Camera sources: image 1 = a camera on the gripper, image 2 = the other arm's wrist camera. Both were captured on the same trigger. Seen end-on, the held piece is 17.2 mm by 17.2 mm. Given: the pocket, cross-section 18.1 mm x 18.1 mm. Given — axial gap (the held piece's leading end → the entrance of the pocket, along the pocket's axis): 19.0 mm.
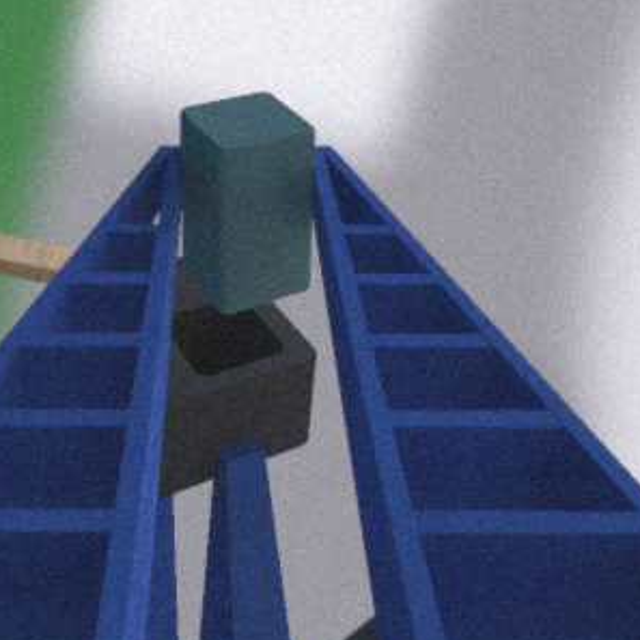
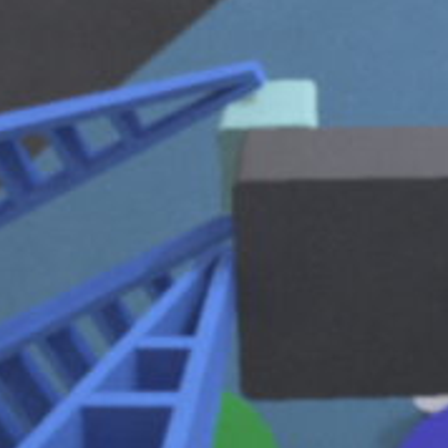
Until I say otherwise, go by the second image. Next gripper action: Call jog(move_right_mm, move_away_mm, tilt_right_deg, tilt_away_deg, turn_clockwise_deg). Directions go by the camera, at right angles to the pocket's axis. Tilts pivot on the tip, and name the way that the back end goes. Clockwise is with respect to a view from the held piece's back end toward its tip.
jog(9.3, -1.9, 0, -3, -2)

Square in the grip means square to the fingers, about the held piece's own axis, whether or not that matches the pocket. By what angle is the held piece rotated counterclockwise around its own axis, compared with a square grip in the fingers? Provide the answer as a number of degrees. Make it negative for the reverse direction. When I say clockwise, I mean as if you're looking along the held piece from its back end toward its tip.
26
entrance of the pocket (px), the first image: [222, 333]
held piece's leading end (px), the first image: [245, 275]
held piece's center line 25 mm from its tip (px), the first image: [245, 143]
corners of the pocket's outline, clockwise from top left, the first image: [158, 317], [241, 295], [288, 350], [199, 378]
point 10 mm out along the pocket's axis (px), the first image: [224, 287]
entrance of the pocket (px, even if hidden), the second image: [323, 210]
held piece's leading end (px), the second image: [268, 171]
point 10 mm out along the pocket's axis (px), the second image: [323, 184]
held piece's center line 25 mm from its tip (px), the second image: [273, 128]
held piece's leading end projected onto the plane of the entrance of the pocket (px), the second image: [264, 219]
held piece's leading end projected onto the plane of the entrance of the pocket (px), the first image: [239, 367]

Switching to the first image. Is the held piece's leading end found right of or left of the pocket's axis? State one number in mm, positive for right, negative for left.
3.5

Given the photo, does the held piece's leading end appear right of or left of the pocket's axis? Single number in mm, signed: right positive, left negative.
3.5

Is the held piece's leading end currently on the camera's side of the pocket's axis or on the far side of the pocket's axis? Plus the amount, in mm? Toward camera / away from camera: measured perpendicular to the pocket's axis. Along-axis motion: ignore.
camera's side, 8.9 mm
